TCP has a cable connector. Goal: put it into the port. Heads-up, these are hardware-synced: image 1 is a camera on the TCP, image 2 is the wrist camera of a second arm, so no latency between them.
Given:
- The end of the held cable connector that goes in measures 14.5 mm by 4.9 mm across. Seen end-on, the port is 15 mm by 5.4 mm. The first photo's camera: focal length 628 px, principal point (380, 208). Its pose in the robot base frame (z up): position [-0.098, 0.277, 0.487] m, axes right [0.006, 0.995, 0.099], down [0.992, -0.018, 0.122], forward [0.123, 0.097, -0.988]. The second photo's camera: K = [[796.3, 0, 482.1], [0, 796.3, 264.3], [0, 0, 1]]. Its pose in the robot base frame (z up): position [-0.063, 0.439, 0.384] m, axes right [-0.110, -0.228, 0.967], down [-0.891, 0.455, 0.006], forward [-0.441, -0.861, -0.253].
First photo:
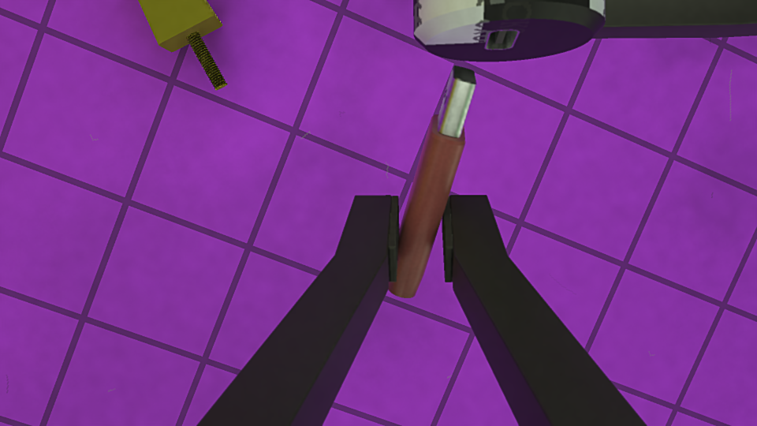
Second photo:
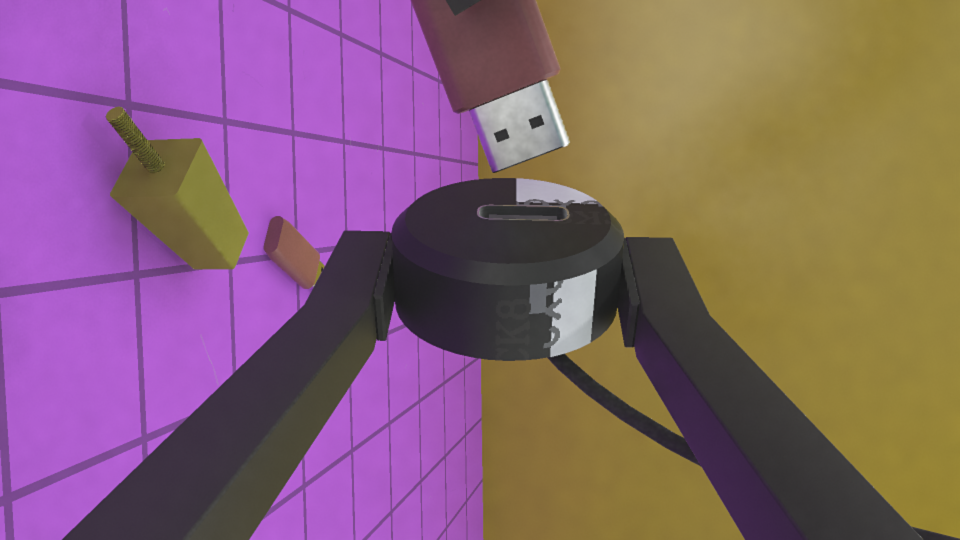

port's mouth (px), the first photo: (501, 40)
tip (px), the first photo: (464, 73)
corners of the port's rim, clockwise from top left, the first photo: (490, 30), (518, 29), (510, 48), (485, 49)
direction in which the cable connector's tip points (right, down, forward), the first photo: [0.24, -0.88, -0.41]
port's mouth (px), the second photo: (523, 212)
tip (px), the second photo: (531, 158)
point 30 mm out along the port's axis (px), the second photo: (529, 34)
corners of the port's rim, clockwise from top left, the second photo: (479, 205), (566, 207), (568, 220), (478, 218)
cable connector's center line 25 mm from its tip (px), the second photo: (480, 21)
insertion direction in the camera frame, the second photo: [-0.01, 0.88, 0.47]
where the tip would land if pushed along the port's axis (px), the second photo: (530, 195)
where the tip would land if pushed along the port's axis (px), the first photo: (464, 40)

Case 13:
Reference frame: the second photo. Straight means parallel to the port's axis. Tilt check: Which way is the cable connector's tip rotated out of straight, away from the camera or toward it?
The tip is rotated 18° toward the camera.

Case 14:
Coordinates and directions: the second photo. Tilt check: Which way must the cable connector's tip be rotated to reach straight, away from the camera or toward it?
The tip must be rotated 18° away from the camera.

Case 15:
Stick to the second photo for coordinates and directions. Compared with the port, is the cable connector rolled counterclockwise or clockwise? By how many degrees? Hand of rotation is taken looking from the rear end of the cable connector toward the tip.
clockwise, 2°

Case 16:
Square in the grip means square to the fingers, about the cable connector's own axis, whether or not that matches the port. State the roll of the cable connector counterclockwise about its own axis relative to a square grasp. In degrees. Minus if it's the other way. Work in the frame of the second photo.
+2

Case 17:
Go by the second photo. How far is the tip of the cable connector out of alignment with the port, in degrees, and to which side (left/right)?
23 degrees, right

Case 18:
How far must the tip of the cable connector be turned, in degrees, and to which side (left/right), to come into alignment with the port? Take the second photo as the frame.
23 degrees, left

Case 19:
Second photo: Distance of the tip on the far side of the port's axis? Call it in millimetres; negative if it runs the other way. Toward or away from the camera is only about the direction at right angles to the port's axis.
+7.8

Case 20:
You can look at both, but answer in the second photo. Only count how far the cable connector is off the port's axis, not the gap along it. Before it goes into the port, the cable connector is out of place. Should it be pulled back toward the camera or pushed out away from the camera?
Pulled back

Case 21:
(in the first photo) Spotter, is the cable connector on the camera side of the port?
Yes

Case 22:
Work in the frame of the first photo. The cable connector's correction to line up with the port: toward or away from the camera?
Away
